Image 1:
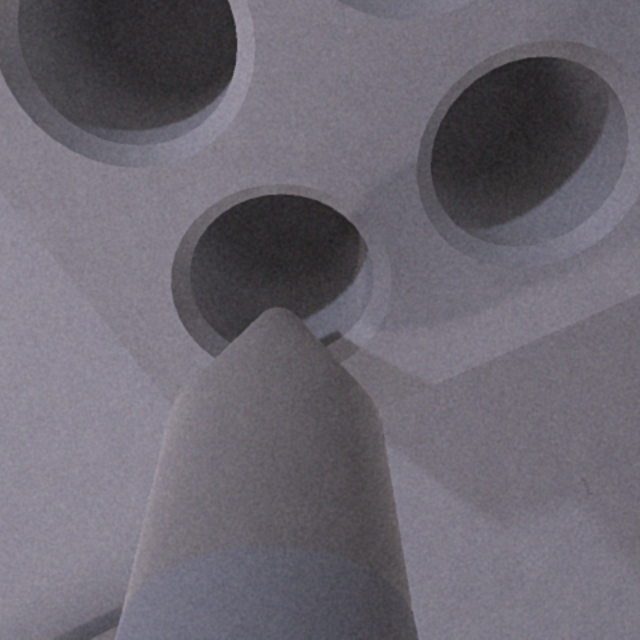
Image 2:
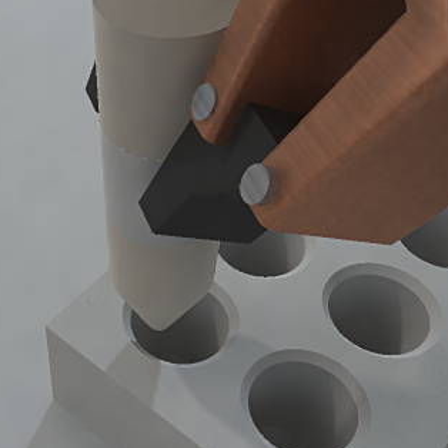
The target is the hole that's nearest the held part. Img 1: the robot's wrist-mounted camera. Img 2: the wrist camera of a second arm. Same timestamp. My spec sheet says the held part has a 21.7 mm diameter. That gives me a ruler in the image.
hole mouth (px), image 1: (281, 287)
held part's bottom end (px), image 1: (278, 325)
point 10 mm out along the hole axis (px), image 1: (280, 331)
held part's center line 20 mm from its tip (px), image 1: (274, 443)
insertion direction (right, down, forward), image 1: [-0.03, -0.41, 0.91]
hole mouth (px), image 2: (180, 316)
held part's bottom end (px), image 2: (159, 320)
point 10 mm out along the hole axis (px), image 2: (185, 291)
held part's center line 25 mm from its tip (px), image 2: (162, 252)
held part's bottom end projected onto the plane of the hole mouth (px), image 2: (159, 321)
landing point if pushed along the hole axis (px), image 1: (278, 323)

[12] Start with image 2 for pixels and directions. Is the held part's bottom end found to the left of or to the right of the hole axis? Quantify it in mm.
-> 5 mm left

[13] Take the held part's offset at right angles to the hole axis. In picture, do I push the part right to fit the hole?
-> Yes

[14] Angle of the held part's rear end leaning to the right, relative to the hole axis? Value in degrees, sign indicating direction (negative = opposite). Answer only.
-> -3

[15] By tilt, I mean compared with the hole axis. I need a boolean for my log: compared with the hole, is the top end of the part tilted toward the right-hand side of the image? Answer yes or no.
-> no

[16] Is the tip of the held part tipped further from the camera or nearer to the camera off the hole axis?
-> further

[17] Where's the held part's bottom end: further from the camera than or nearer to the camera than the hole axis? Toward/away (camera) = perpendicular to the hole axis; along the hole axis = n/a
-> nearer

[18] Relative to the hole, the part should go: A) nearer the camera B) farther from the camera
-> B
